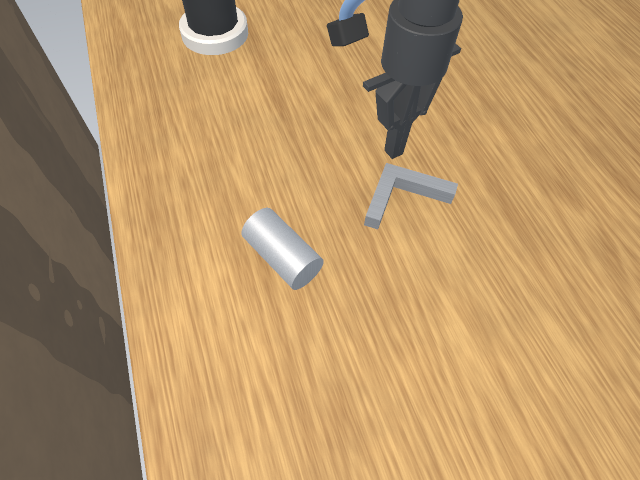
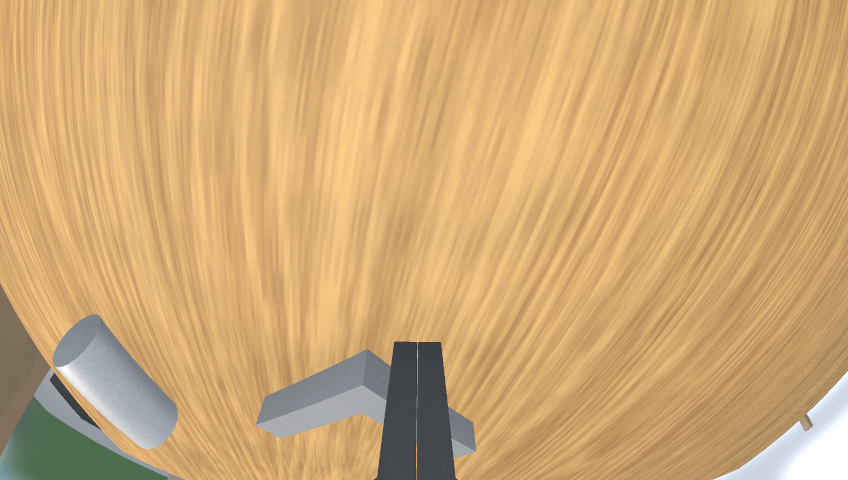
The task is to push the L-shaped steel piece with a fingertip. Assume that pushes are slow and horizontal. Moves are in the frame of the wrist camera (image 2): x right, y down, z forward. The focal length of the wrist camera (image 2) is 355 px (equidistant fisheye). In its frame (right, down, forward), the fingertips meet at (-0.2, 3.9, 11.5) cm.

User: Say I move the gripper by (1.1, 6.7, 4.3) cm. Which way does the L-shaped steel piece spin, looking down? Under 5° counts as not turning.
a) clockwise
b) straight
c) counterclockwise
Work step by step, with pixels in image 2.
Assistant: The push goes from (417, 356) to (440, 448).
In image 2, it goes mostly down.
The center of mass is at (367, 411). Projected to the push's height, it's at (366, 417).
The push's line passes right of the center of mass.
Pushing down, right of the center of mass, turns it clockwise.
Answer: a

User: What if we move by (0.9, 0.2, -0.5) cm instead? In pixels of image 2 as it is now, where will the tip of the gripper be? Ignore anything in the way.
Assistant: (445, 366)

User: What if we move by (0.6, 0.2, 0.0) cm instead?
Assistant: (434, 360)
